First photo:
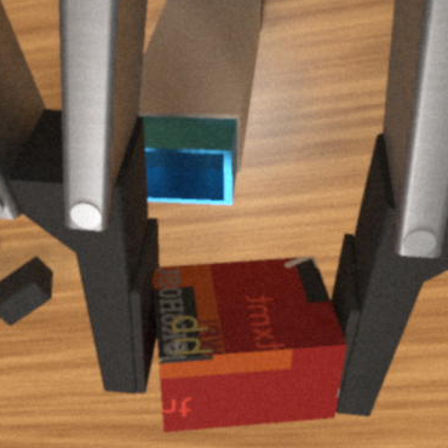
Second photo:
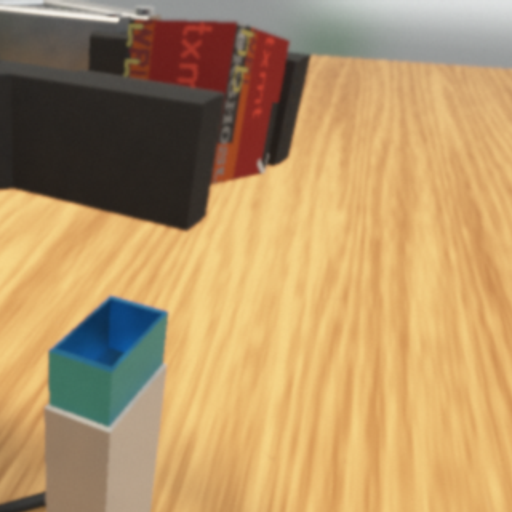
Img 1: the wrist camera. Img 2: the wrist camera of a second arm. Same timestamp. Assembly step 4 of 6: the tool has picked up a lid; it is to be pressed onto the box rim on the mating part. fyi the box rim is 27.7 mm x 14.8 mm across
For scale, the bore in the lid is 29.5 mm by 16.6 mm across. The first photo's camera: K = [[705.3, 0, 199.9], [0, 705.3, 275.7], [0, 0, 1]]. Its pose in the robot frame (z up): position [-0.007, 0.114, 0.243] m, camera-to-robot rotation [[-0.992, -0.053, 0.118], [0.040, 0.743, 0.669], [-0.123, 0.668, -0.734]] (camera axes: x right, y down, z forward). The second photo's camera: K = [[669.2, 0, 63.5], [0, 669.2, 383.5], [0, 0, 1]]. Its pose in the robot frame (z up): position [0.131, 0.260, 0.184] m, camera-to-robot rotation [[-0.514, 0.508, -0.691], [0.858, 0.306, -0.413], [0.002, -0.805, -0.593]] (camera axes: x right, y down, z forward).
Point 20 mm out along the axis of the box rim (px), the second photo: (115, 244)
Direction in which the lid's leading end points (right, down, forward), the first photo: [-0.09, -0.63, 0.77]
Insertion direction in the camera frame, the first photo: [0.12, -0.67, 0.73]
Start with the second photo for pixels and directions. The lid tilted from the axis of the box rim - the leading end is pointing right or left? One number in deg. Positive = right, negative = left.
-2
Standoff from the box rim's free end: 31 mm
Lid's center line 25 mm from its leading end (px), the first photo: (251, 389)
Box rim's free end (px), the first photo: (172, 176)
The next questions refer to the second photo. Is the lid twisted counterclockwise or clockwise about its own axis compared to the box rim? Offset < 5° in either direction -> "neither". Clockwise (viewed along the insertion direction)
neither
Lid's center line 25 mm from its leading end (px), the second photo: (214, 32)
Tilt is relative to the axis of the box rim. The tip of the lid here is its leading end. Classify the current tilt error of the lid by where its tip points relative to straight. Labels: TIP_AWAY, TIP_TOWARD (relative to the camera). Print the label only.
TIP_TOWARD
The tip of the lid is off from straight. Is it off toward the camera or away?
toward
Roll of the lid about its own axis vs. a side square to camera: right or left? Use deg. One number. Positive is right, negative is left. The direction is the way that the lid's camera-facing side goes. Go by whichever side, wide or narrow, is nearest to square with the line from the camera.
-21
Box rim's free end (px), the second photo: (111, 330)
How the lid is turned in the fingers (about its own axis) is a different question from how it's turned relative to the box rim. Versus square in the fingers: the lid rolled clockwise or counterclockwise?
Counterclockwise
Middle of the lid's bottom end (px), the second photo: (194, 172)
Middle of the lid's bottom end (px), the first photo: (233, 297)
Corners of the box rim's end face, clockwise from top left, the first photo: (109, 146), (231, 150), (231, 204), (117, 199)
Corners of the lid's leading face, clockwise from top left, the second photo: (114, 171), (180, 162), (264, 173), (211, 185)
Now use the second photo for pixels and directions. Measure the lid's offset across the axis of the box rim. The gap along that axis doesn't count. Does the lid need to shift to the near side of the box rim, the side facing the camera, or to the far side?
near
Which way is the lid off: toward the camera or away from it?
Away from the camera, 12 mm.
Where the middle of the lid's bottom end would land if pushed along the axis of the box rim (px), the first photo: (244, 208)
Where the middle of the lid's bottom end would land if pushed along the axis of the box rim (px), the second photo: (178, 306)
